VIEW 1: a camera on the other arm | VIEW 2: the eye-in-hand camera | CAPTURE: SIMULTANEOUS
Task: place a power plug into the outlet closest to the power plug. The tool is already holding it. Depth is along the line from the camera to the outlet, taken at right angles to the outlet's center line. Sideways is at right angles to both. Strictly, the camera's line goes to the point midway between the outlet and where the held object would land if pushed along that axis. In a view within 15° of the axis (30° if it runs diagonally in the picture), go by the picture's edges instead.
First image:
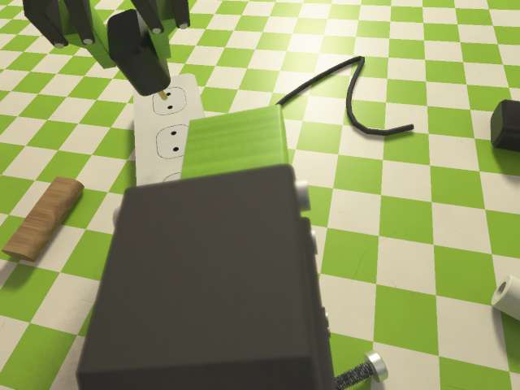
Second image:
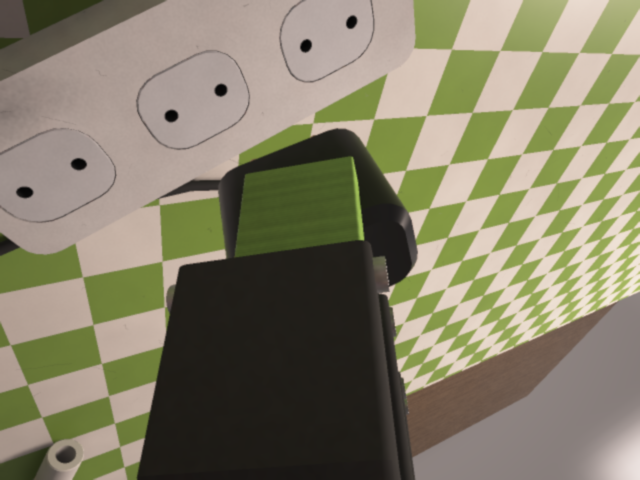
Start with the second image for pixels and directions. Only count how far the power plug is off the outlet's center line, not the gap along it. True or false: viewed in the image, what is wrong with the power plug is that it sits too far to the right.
True
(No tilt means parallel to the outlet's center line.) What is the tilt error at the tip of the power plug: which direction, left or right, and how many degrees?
Right, 10.2°
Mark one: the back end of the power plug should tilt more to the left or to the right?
right
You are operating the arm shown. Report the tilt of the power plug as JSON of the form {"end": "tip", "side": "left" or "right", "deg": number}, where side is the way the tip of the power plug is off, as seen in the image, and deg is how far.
{"end": "tip", "side": "right", "deg": 10.2}
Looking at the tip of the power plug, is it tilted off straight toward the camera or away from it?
Away
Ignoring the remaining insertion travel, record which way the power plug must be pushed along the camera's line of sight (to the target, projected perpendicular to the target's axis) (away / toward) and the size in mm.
Toward, 6.1 mm
